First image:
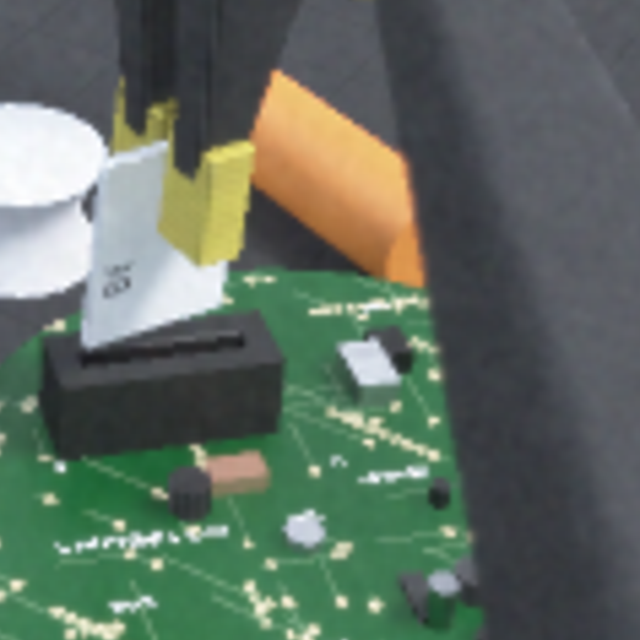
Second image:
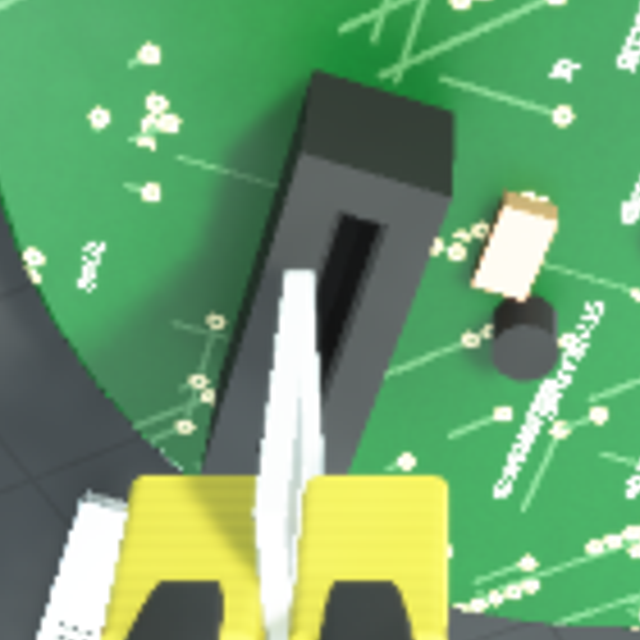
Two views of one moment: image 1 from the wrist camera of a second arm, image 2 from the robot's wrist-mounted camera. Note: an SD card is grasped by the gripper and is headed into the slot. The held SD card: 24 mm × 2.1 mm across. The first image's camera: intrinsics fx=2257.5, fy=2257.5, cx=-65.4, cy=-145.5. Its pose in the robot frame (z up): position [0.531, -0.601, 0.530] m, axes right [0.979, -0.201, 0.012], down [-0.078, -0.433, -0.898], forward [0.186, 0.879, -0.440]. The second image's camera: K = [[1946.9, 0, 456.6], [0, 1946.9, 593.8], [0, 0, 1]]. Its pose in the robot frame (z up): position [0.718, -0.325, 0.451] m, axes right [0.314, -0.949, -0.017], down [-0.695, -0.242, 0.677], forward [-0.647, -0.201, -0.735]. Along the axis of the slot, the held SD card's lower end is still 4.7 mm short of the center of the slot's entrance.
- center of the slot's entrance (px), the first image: (163, 348)
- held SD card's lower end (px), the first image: (151, 323)
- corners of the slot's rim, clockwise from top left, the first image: (79, 351), (239, 331), (246, 345), (84, 365)
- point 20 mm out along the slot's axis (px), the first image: (170, 238)
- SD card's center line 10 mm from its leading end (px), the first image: (158, 268)
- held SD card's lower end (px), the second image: (306, 395)
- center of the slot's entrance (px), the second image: (318, 344)
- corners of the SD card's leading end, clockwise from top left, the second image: (285, 270), (312, 270), (325, 509), (301, 509)
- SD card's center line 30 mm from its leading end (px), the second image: (281, 630)
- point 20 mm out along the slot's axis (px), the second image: (301, 494)
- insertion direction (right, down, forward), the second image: [0.02, -0.68, 0.74]
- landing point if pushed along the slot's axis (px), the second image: (310, 362)
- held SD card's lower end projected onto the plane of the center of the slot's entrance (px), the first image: (149, 349)
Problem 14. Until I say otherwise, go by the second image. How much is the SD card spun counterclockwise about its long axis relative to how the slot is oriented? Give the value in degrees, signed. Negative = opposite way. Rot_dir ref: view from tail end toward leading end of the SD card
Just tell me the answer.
18
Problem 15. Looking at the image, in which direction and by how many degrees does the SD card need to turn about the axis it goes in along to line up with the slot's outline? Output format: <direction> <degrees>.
clockwise 18
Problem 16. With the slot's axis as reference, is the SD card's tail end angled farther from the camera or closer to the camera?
closer
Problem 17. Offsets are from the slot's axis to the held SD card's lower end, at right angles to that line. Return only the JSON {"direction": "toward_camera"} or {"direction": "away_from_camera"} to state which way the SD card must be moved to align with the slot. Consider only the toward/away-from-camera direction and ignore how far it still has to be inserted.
{"direction": "toward_camera"}
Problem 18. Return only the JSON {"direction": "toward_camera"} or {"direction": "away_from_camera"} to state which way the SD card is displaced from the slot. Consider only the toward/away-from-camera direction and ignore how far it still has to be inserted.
{"direction": "away_from_camera"}
